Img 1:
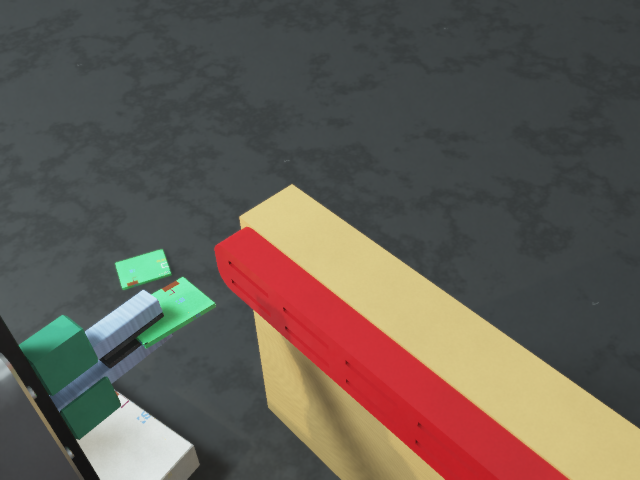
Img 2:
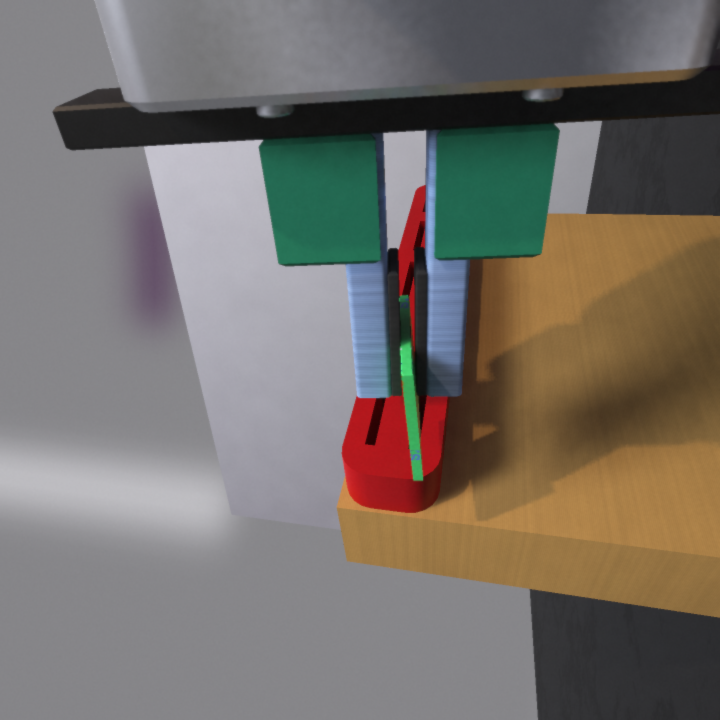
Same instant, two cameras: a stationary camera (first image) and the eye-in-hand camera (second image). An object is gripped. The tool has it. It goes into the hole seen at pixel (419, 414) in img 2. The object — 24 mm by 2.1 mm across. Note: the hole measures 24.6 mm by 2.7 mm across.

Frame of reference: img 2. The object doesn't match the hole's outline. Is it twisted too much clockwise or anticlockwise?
anticlockwise

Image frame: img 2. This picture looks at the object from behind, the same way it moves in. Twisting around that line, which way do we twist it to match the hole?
Clockwise.

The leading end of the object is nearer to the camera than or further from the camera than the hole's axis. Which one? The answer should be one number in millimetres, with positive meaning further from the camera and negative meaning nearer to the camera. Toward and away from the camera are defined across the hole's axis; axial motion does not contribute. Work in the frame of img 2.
-18.6

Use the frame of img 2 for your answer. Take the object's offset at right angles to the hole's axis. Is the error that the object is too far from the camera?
No

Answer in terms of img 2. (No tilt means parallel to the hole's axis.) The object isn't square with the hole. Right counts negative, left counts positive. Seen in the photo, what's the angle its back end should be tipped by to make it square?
-3°

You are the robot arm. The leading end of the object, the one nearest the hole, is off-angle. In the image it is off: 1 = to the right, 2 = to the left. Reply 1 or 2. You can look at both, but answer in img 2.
1
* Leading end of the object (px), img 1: [199, 291]
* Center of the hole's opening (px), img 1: [250, 297]
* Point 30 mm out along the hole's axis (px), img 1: [189, 340]
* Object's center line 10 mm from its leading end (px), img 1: [178, 303]
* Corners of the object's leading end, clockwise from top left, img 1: [183, 276], [215, 302], [216, 306], [184, 280]
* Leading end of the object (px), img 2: [416, 437]
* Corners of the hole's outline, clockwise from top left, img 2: [419, 382], [428, 383], [418, 450], [408, 448]
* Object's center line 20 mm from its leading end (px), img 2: [409, 375]
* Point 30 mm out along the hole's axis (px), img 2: [417, 327]
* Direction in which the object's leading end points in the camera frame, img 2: [0.13, 0.73, 0.67]
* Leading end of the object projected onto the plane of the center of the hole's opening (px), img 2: [416, 469]
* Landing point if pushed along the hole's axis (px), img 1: [223, 275]

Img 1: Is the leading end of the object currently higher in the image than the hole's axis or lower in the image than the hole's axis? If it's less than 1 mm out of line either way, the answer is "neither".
Higher
